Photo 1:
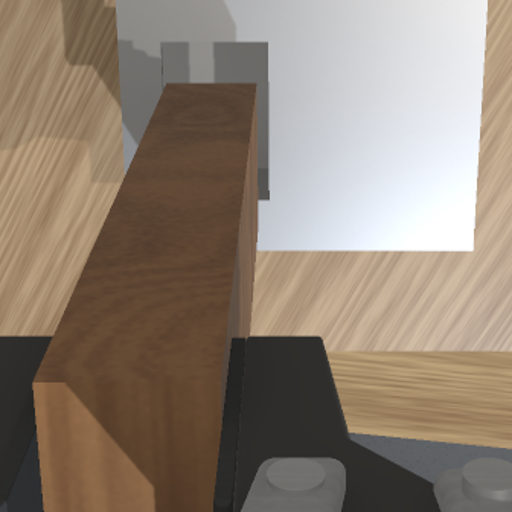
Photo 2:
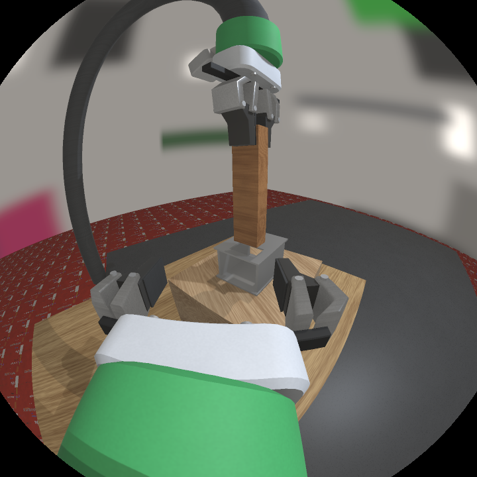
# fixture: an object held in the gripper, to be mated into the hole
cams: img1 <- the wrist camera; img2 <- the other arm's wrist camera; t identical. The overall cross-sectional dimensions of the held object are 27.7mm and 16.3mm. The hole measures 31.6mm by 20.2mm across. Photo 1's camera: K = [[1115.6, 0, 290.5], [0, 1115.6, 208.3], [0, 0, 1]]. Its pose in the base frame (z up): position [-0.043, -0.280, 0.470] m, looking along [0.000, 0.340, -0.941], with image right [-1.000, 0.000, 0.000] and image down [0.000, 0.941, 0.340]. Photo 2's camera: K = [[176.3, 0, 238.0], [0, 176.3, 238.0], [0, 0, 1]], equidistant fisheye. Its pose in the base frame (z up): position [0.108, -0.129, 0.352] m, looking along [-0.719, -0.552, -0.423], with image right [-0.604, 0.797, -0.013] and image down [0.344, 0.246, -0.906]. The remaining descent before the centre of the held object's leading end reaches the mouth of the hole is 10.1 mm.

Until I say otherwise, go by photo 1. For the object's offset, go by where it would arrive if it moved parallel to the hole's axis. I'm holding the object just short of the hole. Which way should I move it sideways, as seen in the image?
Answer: Left.

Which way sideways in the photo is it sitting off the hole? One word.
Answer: right

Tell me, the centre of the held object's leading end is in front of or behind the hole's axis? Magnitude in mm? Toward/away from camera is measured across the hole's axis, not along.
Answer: 4 mm behind

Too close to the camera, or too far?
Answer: Too far.
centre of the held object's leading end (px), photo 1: (213, 156)
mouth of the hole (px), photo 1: (216, 123)
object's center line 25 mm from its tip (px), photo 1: (203, 201)
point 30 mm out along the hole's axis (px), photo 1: (205, 171)
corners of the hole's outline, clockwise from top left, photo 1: (160, 41), (268, 41), (269, 200), (166, 200)
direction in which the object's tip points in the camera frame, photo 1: [0.00, -0.34, 0.94]
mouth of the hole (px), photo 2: (246, 249)
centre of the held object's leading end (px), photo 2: (249, 241)
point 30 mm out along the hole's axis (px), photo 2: (246, 222)
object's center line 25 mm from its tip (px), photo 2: (249, 218)
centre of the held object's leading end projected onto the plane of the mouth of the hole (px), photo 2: (249, 249)
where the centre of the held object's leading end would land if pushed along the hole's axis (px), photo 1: (216, 141)
